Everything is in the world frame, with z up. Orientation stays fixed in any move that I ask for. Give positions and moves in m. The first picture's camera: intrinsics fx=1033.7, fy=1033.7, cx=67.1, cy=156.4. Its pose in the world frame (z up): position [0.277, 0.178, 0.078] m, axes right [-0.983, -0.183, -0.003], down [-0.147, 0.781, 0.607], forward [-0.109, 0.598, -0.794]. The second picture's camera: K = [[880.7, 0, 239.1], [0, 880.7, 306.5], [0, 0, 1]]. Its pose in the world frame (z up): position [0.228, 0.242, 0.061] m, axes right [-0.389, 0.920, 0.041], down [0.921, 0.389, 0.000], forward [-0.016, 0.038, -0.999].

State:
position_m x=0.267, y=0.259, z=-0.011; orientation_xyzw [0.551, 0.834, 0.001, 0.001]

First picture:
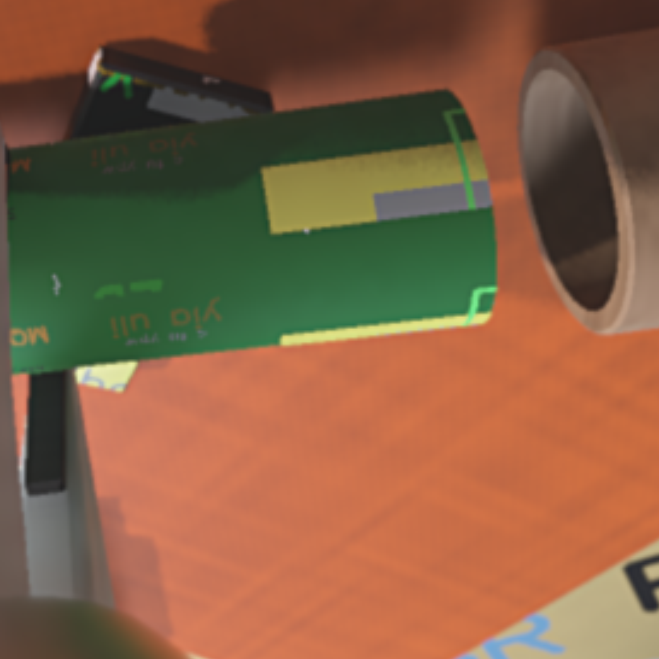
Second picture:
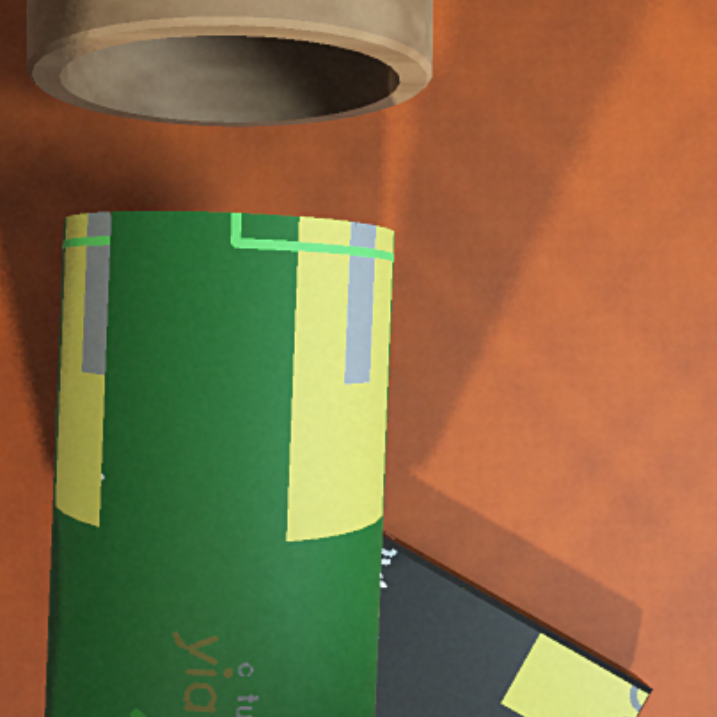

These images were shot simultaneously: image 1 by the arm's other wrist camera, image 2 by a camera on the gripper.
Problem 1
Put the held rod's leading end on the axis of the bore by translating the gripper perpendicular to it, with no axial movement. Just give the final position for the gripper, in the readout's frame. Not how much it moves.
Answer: x=0.267, y=0.259, z=-0.011
